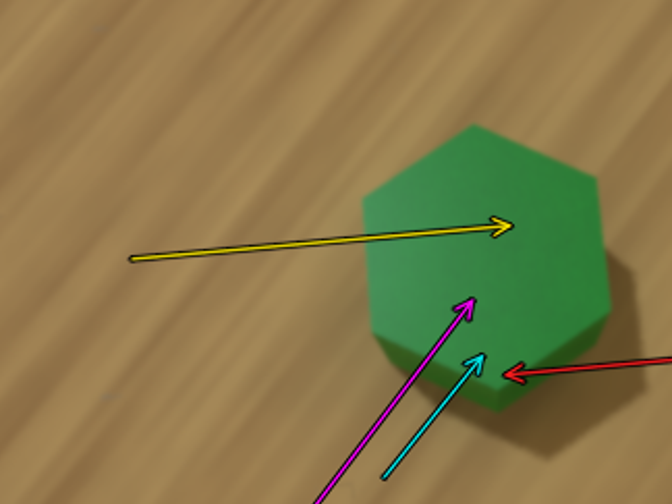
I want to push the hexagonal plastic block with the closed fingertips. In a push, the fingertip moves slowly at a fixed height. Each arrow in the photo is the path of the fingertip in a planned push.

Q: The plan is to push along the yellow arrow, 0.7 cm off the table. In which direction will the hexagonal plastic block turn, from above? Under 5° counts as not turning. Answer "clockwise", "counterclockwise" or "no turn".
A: clockwise
